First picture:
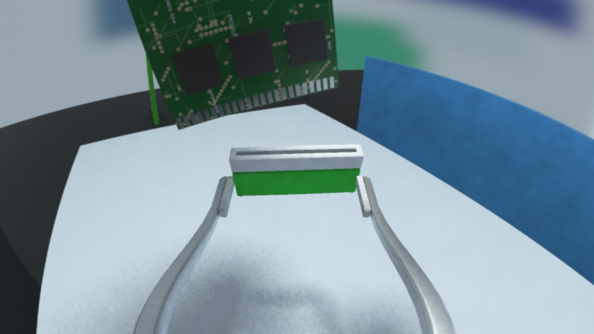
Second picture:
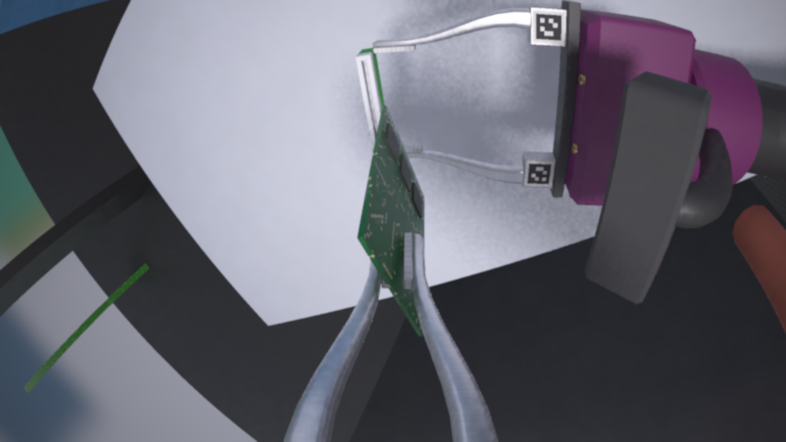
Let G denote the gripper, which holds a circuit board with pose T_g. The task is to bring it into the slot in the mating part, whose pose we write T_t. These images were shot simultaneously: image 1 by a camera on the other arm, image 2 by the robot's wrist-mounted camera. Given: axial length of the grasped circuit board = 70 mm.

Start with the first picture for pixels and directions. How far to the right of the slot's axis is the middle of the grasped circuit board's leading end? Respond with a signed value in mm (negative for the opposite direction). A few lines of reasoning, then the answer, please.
Leading end at [258, 105], slot at [296, 151]
Gap along the axis ≈ 31.3 mm
Pushed straight in, it lands at [265, 180]
Its miss has a component of 32.1 px left
Scale that way ≈ 2.69 px/mm
Offset = 32.1 / 2.69 = 11.9 mm
So: -11.9
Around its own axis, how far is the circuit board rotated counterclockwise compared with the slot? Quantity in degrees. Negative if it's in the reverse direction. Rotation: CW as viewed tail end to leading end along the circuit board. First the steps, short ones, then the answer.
Across its leading end, its midline runs from [180, 128] to [336, 86]
Matched to the slot, that would run from [183, 119] to [341, 94]
So it's rolled about 12° counterclockwise
So: 12
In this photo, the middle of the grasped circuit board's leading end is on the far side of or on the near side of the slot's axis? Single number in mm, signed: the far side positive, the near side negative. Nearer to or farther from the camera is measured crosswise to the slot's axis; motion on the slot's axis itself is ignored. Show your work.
The first picture: leading end at [258, 105], slot at [296, 151]
The second picture: leading end at [405, 154], slot at [372, 109]
Let g be the gap along the axis, d the offset away from the first picture's camera, and s the offset to the right in the first picture
s ≈ -11.9 mm
In the first picture it looks 12.7 mm out along the axis: 0.74 g + 0.67 d + 0.05 s = 12.7
In the second picture it looks 18.6 mm across the axis (right is positive): -0.89 d - 0.46 s = 18.6
Solving: g = 31.3 mm, d = -14.7 mm
So: -14.7
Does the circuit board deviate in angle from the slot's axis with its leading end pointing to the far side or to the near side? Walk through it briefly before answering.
If it were straight, the circuit board would be seen about 57° from end-on
It's seen about 60° from end-on
Its tail end leans 60 - 57 = 3° to the far side, so its leading end points to the near side
So: near side
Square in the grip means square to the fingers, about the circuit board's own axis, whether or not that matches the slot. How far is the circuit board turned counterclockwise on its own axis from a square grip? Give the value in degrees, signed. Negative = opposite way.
21
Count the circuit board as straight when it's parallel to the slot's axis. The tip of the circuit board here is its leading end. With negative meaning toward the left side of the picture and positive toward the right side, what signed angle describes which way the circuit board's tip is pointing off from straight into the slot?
+8°
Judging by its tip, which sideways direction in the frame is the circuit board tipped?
Right
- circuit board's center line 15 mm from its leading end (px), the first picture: [246, 56]
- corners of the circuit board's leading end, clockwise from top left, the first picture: [180, 127], [335, 85], [337, 87], [180, 130]
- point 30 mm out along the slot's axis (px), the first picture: [297, 83]
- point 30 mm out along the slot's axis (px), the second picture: [364, 131]
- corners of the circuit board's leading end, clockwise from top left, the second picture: [382, 107], [386, 105], [424, 195], [420, 196]
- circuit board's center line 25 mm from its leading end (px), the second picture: [402, 192]
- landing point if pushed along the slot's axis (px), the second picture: [406, 127]
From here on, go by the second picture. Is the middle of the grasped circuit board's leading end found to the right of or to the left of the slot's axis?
right
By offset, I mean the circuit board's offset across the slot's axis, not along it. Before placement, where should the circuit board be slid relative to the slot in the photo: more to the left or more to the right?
It should be slid more to the left.
